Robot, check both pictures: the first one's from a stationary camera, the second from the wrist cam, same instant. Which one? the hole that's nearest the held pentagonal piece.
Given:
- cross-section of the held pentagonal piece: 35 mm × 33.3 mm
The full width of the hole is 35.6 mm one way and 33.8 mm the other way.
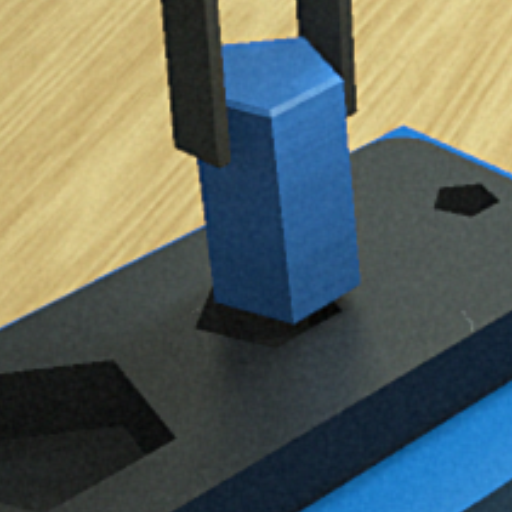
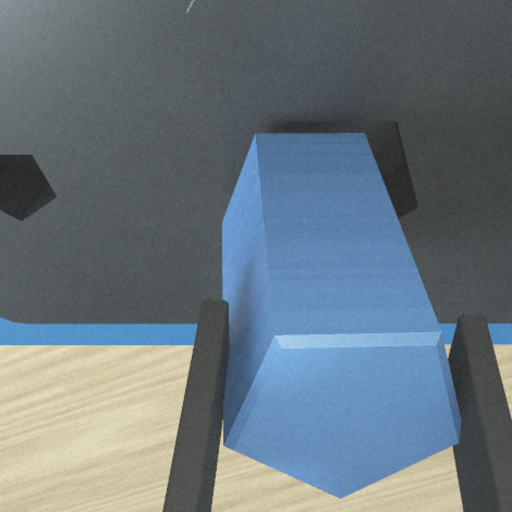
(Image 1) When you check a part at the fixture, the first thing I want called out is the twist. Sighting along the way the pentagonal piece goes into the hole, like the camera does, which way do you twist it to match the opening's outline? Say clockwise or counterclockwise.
counterclockwise
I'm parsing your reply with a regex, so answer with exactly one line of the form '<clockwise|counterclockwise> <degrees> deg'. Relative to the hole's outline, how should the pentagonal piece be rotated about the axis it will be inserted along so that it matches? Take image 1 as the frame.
counterclockwise 2 deg
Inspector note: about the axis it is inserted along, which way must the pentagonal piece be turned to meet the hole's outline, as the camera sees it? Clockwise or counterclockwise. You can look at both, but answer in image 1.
counterclockwise
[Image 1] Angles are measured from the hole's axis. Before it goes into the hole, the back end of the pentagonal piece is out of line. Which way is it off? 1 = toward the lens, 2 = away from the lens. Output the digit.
1
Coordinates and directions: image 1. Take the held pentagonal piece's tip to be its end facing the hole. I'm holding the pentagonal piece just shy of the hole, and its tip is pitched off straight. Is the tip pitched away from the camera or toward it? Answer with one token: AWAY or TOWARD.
AWAY
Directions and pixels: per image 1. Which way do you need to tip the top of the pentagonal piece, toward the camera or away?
away
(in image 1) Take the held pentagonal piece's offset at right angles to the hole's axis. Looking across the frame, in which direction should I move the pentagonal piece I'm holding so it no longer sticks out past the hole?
To the left.
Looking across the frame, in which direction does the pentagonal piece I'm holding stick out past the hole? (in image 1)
To the right.
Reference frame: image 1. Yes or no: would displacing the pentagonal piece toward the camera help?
Yes
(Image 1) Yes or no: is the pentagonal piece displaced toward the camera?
No
